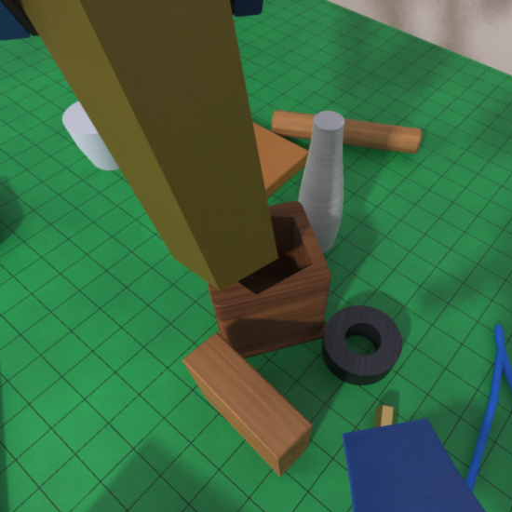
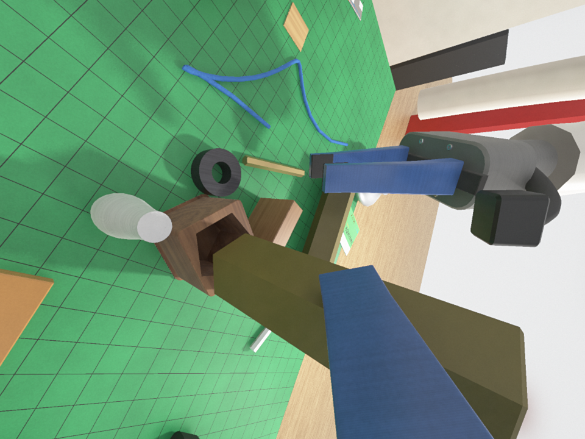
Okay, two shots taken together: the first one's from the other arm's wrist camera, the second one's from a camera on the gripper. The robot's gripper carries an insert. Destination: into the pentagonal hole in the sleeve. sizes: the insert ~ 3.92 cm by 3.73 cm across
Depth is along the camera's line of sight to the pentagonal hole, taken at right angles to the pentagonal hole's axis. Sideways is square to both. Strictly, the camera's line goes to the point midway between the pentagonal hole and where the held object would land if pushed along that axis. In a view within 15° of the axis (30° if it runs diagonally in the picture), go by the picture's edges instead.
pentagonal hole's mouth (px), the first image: (260, 248)
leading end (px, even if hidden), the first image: (228, 246)
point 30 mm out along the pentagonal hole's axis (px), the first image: (254, 186)
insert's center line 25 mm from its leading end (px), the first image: (209, 196)
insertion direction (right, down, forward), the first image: [-0.02, 0.46, 0.89]
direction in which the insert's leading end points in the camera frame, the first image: [0.07, 0.42, 0.90]
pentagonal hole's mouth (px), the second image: (225, 247)
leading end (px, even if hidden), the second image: (236, 264)
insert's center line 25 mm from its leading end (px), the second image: (264, 278)
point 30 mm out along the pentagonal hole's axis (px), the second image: (257, 257)
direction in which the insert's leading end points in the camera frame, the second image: [-0.78, -0.19, 0.60]
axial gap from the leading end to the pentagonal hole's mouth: 4.5 mm
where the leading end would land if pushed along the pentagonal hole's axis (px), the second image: (231, 263)
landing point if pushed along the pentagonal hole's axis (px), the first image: (230, 254)
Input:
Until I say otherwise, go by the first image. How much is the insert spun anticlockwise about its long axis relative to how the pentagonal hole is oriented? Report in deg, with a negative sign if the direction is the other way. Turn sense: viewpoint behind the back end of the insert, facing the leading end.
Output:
-2
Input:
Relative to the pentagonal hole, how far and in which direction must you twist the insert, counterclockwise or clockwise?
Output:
Twist it 2° counterclockwise.
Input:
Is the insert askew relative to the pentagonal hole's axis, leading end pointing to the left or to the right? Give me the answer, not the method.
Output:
right
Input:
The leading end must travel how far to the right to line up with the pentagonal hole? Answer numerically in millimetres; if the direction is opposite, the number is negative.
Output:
12.0
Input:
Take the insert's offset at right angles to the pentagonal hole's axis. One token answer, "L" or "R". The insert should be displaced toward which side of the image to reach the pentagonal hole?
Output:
R
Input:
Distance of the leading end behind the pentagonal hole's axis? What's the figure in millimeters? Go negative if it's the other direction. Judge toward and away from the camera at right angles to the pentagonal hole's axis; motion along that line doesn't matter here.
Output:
-0.7
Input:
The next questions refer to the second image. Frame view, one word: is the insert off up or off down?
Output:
down
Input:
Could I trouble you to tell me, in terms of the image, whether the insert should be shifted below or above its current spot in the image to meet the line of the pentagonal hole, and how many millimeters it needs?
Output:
Above, 8.0 mm
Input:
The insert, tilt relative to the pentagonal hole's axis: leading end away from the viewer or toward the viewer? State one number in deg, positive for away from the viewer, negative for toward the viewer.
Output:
-5
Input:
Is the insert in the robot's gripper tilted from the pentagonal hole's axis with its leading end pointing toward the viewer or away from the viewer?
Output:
toward
